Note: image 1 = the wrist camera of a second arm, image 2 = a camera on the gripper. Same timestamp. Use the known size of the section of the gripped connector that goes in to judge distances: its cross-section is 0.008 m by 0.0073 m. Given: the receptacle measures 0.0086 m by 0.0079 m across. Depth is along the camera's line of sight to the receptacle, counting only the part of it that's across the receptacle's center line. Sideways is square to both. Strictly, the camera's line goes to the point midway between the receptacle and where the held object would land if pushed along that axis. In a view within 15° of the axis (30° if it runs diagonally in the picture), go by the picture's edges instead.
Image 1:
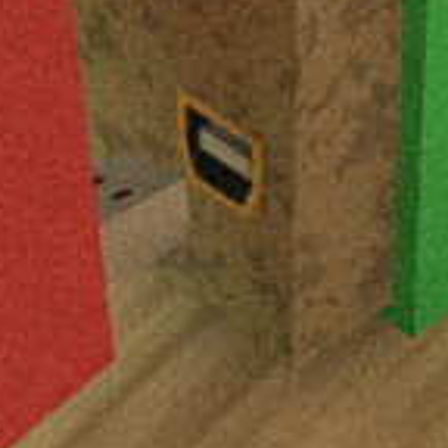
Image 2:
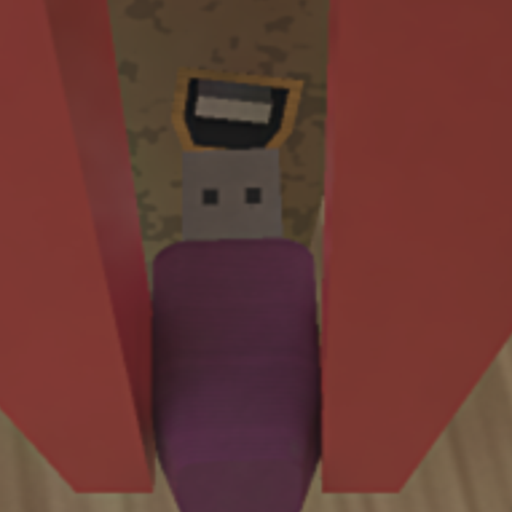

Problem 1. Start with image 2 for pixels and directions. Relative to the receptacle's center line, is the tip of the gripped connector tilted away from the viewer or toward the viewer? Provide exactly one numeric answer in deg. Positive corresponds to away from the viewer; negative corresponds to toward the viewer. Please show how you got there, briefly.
If it were straight, the gripped connector would be seen about 47° from end-on
It's seen about 43° from end-on
Its tail end leans 47 - 43 = 4° toward the viewer, so its tip points away from the viewer
Final answer: 4
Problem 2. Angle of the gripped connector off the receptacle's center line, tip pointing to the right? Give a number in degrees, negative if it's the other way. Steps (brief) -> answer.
Tip at (232, 180)
30 mm back along its center line: (239, 461)
If it were straight, that would be at (234, 476)
The difference has a component of 4.7 px to the right
At about 13.16 px/mm, that's 4.7 / 13.16 = 0.4 mm
Its tail end leans asin(0.4 / 30) = 1° that way, so its tip points to the left
Final answer: -1
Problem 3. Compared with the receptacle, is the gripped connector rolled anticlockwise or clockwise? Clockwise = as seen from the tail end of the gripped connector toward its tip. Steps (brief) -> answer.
Across its tip, its midline runs from (185, 182) to (279, 179)
Matched to the receptacle, that would run from (185, 176) to (278, 185)
So it's rolled about 10° anticlockwise
Final answer: Anticlockwise
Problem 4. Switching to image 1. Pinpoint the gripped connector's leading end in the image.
(159, 197)
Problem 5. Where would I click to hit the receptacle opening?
(219, 158)
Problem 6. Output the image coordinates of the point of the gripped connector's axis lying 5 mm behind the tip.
(117, 220)
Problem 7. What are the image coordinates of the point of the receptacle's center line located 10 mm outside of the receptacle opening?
(137, 210)
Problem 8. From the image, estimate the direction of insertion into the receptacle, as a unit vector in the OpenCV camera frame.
[0.69, -0.38, 0.62]
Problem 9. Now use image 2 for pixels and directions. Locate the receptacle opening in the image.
(233, 116)
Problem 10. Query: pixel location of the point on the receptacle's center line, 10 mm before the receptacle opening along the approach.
(234, 203)
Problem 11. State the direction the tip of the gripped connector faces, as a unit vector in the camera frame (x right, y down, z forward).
[-0.04, -0.84, 0.54]
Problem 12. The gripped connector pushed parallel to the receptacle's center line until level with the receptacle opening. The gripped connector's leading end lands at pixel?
(231, 118)
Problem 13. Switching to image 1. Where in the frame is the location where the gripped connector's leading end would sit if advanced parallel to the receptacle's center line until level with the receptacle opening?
(218, 159)
